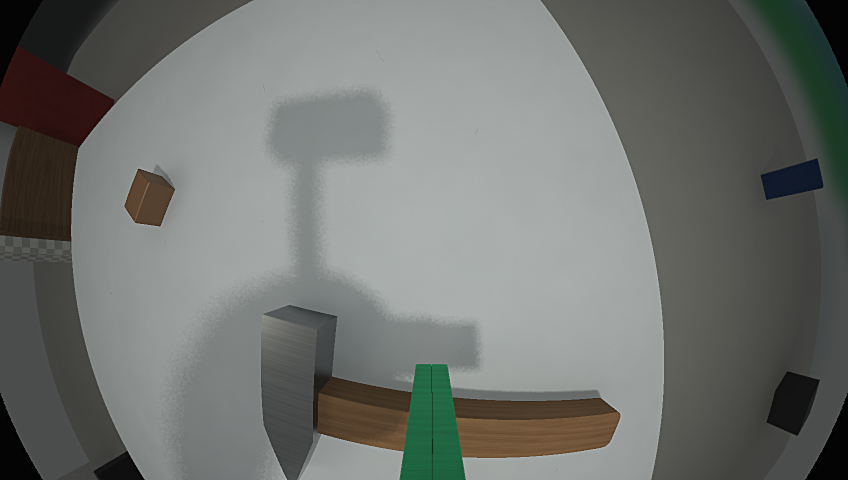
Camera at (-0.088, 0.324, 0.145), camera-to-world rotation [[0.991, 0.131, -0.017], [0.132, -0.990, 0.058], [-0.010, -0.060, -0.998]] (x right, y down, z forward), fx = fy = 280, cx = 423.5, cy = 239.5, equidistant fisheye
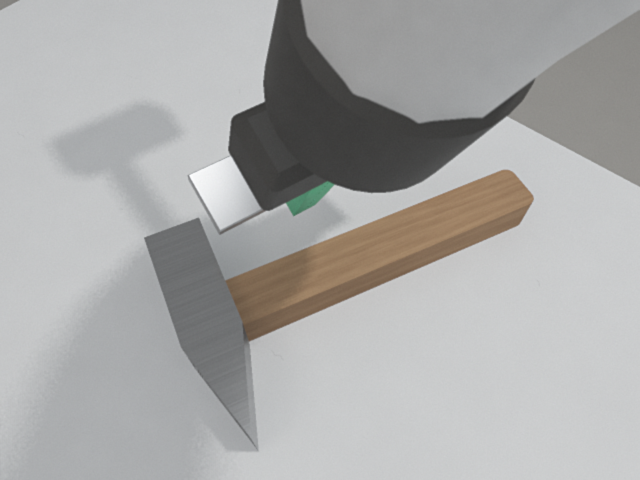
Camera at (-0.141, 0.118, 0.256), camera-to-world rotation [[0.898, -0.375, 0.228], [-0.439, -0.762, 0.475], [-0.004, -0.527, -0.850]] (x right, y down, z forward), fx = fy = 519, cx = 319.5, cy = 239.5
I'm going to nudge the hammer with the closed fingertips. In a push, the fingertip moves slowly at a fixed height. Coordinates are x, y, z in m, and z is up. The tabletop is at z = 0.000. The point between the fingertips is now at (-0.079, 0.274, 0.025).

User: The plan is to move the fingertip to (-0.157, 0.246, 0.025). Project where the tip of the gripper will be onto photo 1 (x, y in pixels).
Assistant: (274, 386)

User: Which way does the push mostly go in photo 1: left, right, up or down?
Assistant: left

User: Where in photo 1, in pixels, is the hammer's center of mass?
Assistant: (313, 399)

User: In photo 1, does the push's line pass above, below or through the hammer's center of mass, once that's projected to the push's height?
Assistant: Above it

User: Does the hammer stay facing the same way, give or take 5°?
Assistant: No
